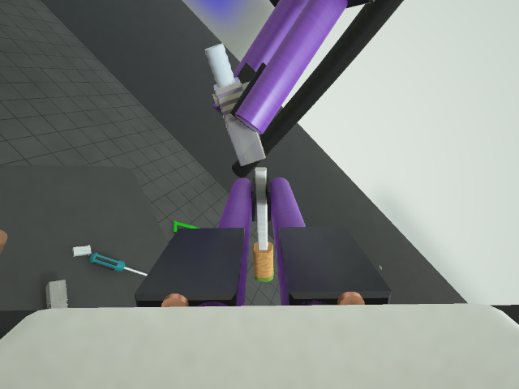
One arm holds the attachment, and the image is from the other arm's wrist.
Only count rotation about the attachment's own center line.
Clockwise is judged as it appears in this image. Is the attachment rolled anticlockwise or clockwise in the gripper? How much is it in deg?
19.6° clockwise
